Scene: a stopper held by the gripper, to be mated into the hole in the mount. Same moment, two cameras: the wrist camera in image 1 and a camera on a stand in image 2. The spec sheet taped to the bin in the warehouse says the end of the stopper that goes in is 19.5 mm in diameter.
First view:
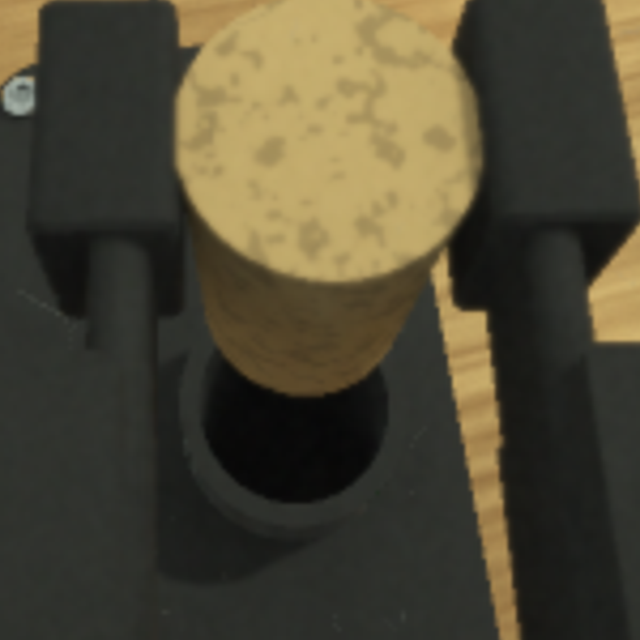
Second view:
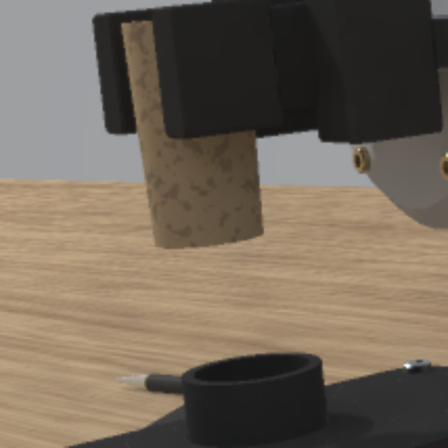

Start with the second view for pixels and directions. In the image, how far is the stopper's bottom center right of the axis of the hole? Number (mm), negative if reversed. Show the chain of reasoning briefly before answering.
Bottom at (209, 239), hole at (251, 368)
Gap along the axis ≈ 23.1 mm
Pushed straight in, it lands at (225, 373)
Its miss has a component of 27.0 px left
Scale that way ≈ 5.92 px/mm
Offset = 27.0 / 5.92 = 4.6 mm
Answer: -4.6
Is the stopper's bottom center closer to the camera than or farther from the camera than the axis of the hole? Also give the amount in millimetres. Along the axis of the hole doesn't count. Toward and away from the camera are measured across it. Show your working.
The second view: bottom at (209, 239), hole at (251, 368)
The first view: bottom at (302, 292), hole at (293, 402)
Let g be the gap along the axis, d the offset away from the second view's camera, and s the offset to the right in the second view
s ≈ -4.6 mm
In the second view it looks 22.3 mm out along the axis: 0.98 g + 0.2 d = 22.3
In the first view it looks -0.9 mm across the axis (right is positive): 0.99 d - 0.15 s = -0.9
Solving: g = 23.1 mm, d = -1.6 mm
Answer: Closer, 1.6 mm
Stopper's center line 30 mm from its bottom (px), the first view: (321, 170)
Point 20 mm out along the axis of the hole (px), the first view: (301, 354)
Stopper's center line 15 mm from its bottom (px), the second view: (199, 151)
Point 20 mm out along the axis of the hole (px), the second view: (238, 252)
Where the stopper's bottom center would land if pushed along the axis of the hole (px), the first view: (293, 355)
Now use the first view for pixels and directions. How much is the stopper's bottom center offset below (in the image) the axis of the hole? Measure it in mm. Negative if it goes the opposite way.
-4.8
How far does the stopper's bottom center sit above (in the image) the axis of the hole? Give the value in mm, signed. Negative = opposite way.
4.8
